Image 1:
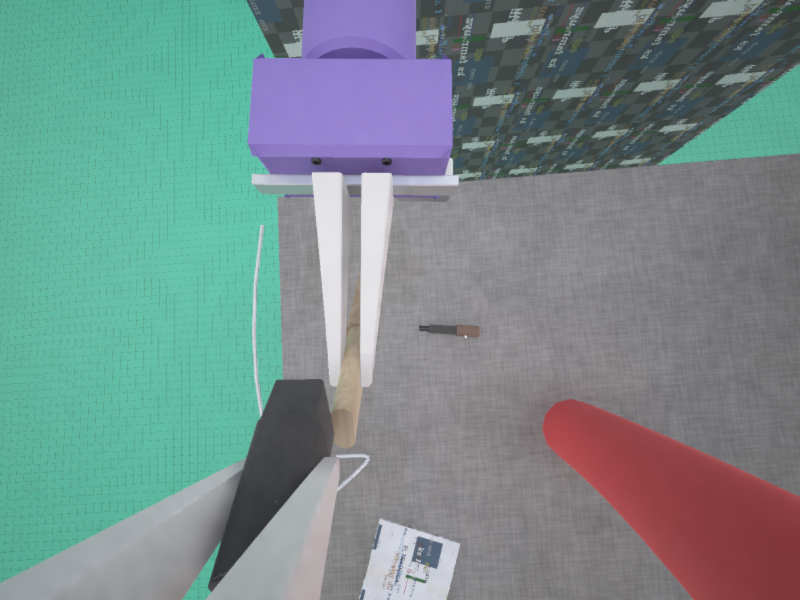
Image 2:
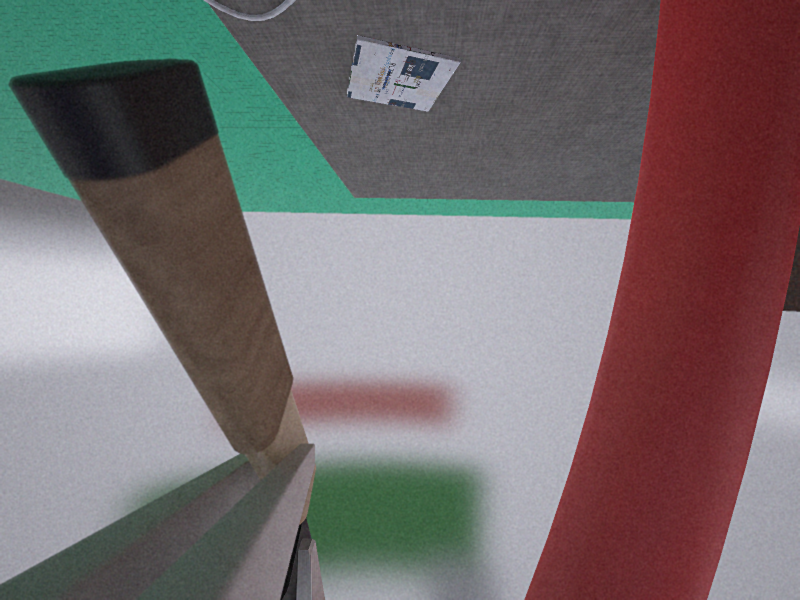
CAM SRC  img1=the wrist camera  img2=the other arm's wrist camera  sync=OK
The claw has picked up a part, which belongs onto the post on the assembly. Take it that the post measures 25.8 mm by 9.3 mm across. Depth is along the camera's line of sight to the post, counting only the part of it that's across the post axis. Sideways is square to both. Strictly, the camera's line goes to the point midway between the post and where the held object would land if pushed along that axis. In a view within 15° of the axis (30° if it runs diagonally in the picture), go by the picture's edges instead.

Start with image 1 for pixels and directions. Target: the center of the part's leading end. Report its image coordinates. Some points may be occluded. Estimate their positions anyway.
[307, 409]

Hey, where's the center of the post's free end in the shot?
[343, 429]

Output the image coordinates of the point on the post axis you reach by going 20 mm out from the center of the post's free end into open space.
[335, 473]

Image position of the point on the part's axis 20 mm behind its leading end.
[294, 455]

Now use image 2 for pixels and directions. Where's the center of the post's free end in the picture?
[300, 490]

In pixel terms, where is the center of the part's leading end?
[256, 533]

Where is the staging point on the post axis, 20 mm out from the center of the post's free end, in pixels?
[308, 509]

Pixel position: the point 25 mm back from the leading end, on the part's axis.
[273, 551]

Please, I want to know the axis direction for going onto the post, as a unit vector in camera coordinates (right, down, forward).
[0.00, -0.78, -0.63]

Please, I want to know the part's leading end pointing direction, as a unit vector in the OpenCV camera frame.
[-0.01, -0.75, -0.66]

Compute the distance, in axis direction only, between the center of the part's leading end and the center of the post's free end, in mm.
1.7

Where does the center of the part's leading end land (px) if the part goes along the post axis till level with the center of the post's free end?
[255, 531]

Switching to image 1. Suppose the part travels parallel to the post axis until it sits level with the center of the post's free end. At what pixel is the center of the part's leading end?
[308, 405]

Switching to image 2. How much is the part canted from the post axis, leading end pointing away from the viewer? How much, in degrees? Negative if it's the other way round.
-1

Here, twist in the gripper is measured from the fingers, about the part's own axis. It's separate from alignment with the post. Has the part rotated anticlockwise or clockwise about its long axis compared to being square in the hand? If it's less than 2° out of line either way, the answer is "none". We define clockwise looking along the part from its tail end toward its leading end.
none

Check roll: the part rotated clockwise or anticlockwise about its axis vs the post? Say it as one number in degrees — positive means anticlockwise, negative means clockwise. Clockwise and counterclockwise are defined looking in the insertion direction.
1

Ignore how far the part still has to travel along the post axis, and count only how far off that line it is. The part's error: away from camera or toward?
Toward the camera.
